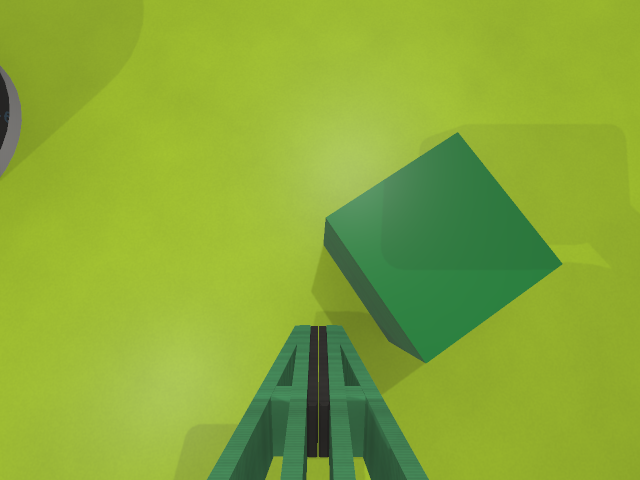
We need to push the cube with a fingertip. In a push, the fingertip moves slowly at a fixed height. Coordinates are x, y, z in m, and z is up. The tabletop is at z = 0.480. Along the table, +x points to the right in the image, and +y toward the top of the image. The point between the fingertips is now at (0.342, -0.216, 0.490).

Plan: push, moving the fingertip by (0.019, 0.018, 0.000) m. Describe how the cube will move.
It slides along with almost no turn.
